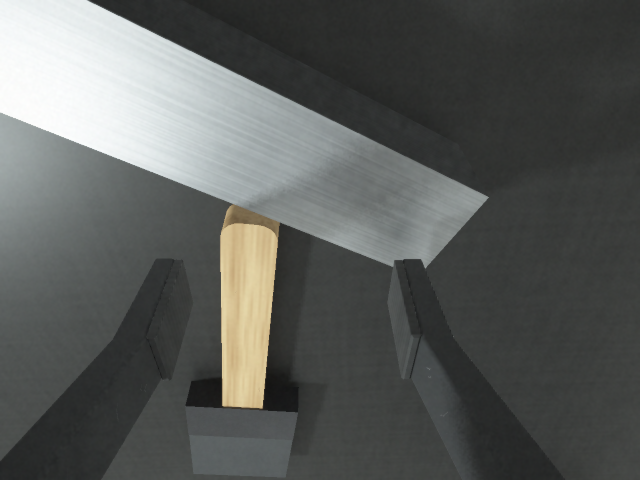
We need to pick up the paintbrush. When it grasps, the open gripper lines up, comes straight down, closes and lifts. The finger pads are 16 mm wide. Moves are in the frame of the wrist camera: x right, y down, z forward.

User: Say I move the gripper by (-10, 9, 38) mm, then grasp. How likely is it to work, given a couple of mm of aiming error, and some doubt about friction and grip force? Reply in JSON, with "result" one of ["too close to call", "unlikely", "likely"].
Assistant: {"result": "unlikely"}

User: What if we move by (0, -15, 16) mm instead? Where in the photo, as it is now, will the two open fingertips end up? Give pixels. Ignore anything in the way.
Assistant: (205, 225) and (381, 225)

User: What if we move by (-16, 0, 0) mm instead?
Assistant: (126, 281) and (328, 281)

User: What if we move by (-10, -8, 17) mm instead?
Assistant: (174, 249) and (349, 249)

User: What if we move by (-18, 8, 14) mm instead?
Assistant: (139, 305) and (319, 304)

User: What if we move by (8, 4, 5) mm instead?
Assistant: (223, 294) and (416, 294)

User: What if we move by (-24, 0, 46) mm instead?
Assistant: (160, 269) and (304, 269)
